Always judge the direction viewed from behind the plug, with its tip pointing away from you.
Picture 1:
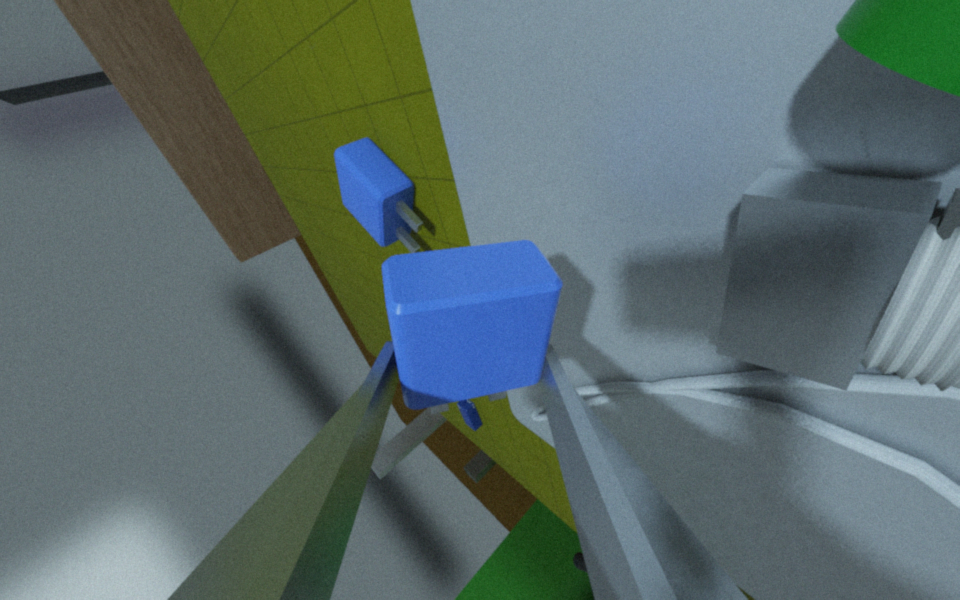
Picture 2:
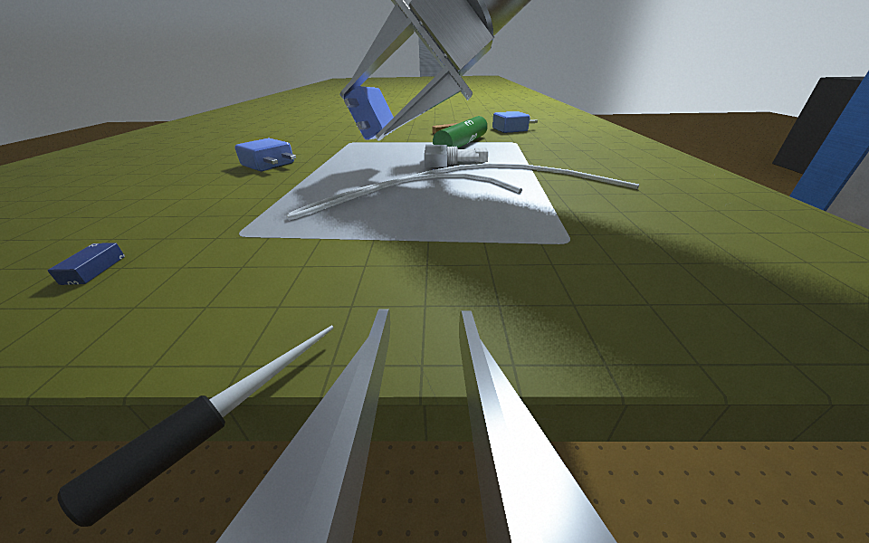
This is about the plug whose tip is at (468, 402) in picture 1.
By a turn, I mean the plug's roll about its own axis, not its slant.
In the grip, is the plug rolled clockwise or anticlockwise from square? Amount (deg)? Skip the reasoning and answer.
15° anticlockwise
